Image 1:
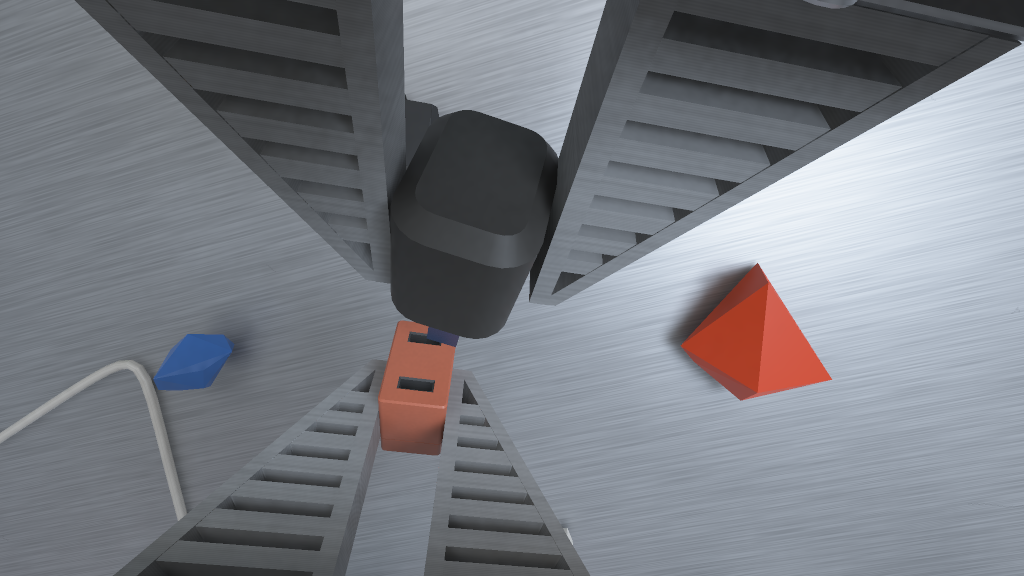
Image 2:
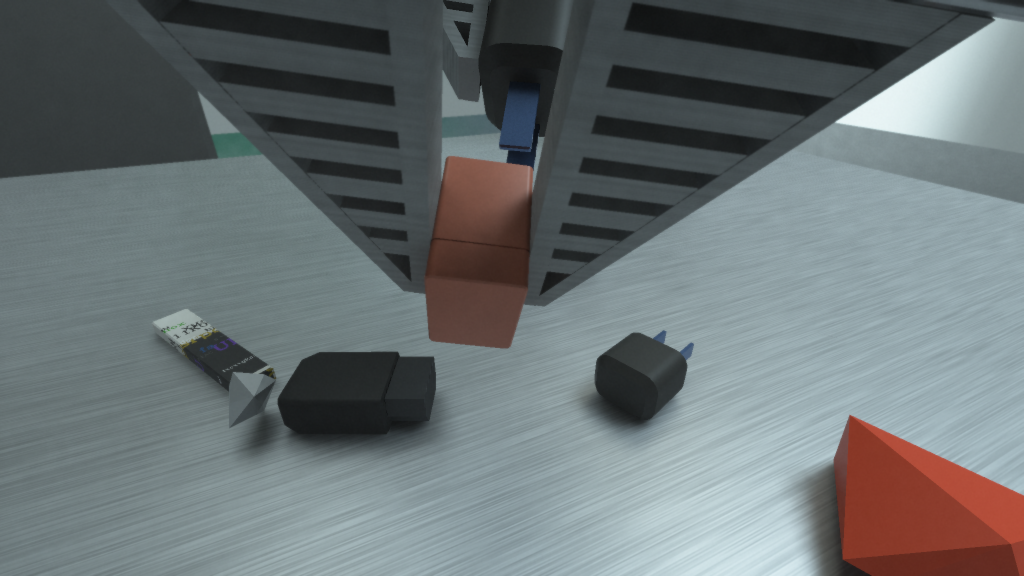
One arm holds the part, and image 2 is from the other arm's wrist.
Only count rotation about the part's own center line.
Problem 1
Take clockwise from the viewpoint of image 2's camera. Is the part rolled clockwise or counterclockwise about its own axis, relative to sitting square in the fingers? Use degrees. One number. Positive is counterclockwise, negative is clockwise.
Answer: 9
